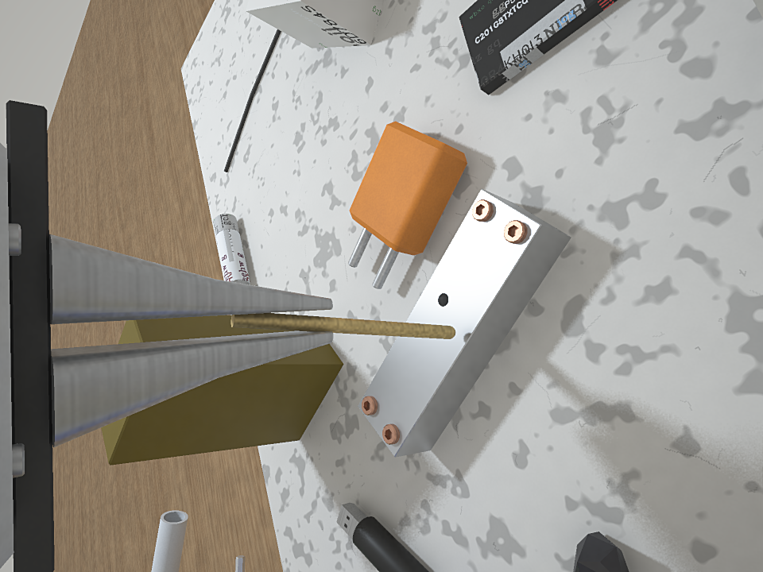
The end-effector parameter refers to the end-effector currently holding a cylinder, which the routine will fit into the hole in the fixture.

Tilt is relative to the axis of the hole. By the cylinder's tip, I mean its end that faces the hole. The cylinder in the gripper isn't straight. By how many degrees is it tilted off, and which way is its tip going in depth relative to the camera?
17°, tip toward the camera
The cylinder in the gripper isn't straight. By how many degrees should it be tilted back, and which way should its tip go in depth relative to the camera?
17°, tip away from the camera
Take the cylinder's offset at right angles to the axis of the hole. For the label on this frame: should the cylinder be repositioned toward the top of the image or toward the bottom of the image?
Top
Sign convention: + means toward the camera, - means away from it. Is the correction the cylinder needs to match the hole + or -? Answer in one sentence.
The correction is -.
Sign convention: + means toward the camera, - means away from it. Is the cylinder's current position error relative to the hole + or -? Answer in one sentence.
The error is +.
